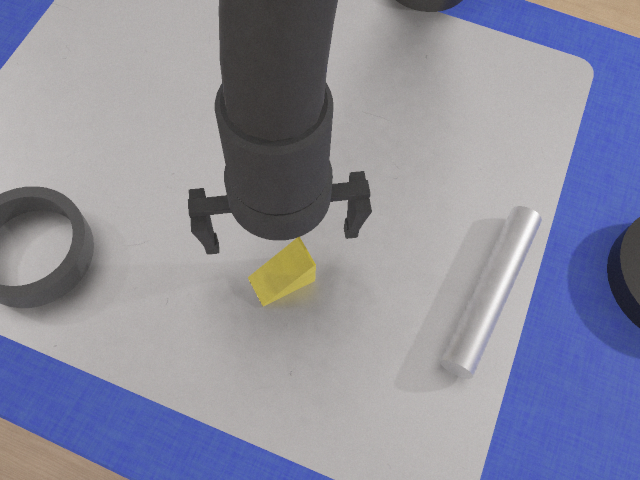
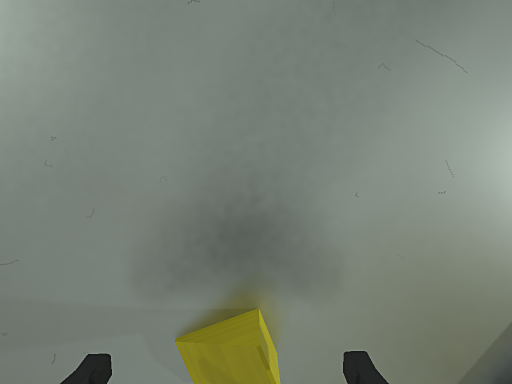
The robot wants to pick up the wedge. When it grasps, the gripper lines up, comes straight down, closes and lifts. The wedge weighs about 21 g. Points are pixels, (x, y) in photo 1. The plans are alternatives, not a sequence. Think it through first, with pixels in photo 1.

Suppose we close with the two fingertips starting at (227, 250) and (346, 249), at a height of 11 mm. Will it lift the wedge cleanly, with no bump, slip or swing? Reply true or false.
Way in: clear.
The fingers overlap it by 23 mm from their tips.
They meet a corner or a slope.
That's too steep for friction to hold.
Answer: false

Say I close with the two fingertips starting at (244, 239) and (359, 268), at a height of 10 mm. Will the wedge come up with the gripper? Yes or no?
Way in: clear.
The fingers overlap it by 24 mm from their tips.
They meet a corner or a slope.
That's too steep for friction to hold.
Answer: No
